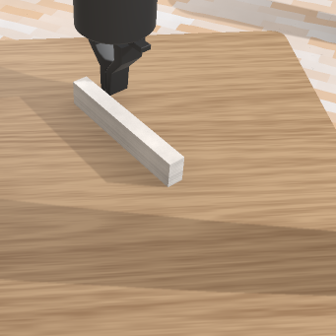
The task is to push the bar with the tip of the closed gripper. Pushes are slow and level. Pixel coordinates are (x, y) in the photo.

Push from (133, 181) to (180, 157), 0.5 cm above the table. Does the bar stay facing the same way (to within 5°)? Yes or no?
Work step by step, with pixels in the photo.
In the photo, it goes mostly right.
The center of mass is at (124, 127). Projected to the push's height, it's at (124, 134).
The push's line passes below the center of mass.
Pushing right, below the center of mass, turns it counterclockwise.
Answer: No
